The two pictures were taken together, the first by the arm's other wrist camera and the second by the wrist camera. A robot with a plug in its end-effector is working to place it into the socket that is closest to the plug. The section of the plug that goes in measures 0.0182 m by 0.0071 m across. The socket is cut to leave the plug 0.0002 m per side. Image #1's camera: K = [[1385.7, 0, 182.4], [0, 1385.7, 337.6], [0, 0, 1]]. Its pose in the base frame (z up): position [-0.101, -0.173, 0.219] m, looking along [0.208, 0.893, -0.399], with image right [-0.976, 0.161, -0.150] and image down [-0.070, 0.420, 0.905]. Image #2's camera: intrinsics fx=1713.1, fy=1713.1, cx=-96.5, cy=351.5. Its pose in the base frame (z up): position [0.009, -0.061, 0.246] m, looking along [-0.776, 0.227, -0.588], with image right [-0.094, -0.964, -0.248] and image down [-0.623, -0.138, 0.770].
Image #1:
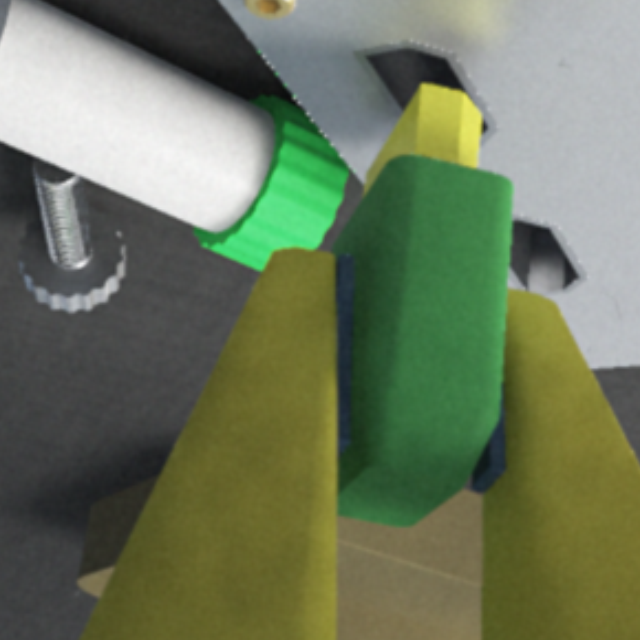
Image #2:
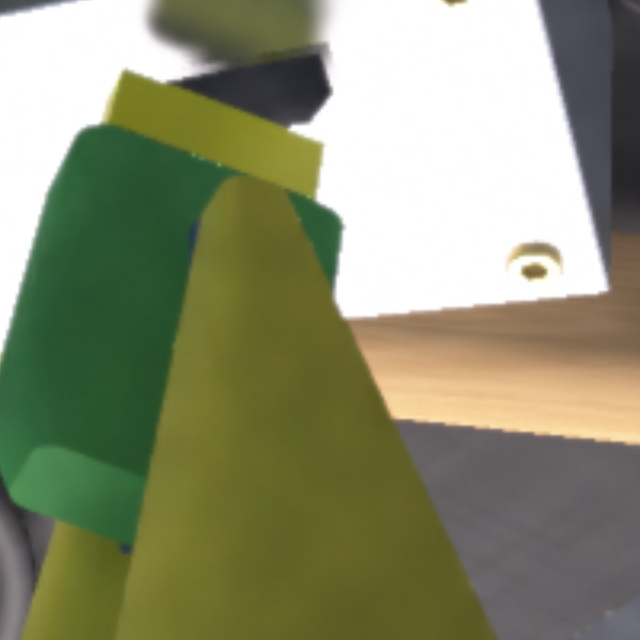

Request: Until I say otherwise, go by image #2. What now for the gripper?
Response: Turn the plug 40° counterclockwise, as seen from its back end. Shift the plug 0.9 mm right. Then slide it straight in.

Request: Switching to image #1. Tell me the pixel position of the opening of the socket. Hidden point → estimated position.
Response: (433, 100)

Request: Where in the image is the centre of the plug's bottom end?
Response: (425, 136)

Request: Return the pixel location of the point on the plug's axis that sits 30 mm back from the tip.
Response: (399, 406)

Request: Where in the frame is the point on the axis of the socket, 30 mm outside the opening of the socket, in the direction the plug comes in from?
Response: (409, 364)

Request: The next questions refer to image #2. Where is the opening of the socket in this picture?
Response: (225, 104)

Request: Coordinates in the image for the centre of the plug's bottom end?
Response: (209, 130)

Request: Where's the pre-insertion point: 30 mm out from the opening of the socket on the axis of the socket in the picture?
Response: (170, 374)

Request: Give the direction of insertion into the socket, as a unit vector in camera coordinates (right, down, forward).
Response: [0.25, -0.77, 0.59]

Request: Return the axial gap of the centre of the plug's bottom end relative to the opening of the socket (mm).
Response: 3.9 mm

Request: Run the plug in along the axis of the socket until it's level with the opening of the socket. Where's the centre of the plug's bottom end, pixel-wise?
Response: (215, 98)

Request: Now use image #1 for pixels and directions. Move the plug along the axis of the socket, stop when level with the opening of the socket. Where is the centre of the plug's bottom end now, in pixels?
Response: (428, 104)

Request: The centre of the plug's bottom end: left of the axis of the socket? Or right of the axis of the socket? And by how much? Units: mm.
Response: Left, 0.5 mm

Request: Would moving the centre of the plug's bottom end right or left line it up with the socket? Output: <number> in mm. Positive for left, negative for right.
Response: -0.5

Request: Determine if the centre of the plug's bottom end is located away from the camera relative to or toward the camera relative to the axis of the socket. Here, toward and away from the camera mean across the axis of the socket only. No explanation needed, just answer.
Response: Away
